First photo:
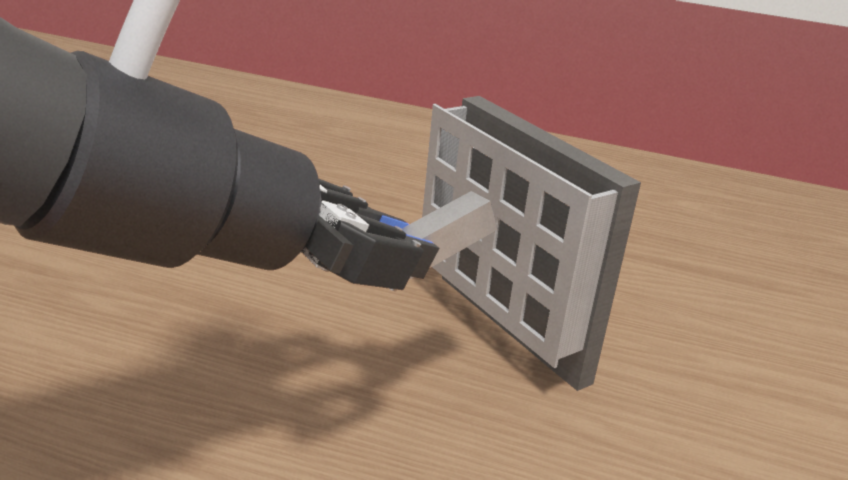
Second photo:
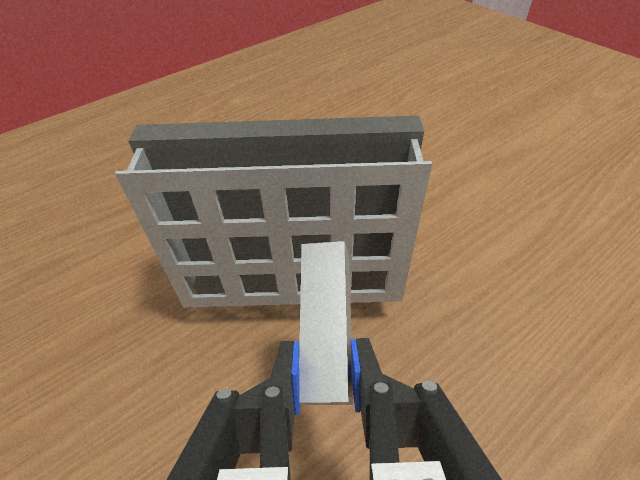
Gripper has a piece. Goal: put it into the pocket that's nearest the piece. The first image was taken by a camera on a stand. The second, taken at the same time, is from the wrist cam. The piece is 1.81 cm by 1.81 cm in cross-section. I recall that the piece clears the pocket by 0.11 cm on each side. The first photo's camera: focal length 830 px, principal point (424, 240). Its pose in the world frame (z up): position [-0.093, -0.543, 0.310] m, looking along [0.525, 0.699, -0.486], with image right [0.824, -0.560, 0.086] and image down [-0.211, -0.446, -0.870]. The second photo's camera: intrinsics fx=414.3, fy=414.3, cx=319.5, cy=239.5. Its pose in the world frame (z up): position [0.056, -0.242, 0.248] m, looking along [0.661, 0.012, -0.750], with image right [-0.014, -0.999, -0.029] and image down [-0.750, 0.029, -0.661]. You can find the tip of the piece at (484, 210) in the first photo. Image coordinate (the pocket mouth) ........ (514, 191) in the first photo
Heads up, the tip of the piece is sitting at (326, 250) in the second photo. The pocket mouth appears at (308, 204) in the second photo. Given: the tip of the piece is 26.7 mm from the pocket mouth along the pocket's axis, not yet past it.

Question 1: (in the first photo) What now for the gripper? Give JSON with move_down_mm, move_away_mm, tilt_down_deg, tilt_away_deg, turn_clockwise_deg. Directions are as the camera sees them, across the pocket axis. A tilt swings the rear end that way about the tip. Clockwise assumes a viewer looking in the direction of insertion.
{"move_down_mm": -6.1, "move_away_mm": 5.2, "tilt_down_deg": -14, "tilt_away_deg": -11, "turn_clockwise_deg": 9}
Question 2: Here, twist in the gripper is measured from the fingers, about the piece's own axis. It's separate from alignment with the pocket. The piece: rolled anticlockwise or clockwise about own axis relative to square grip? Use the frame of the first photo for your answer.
anticlockwise
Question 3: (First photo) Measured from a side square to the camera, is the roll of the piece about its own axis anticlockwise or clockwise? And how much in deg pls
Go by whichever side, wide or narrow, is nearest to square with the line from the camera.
33° clockwise
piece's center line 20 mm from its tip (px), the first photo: (454, 226)
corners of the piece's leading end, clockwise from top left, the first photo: (471, 190), (490, 200), (497, 229), (478, 218)
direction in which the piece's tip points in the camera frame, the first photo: [0.82, -0.45, 0.34]
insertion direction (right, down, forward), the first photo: [0.82, -0.21, 0.53]
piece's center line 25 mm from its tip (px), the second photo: (326, 306)
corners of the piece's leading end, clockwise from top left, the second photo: (301, 243), (344, 240), (349, 256), (310, 258)
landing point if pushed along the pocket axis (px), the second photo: (324, 207)
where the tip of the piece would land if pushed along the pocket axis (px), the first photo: (522, 200)
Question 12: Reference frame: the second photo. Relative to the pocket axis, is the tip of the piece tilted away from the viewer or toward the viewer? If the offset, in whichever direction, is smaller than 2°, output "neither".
toward
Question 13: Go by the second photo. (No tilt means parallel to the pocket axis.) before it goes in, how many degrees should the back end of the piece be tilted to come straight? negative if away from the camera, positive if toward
+18°
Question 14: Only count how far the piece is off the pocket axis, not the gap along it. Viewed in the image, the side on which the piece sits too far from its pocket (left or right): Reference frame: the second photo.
Right
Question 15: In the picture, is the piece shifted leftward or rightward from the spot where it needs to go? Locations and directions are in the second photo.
It's shifted rightward.
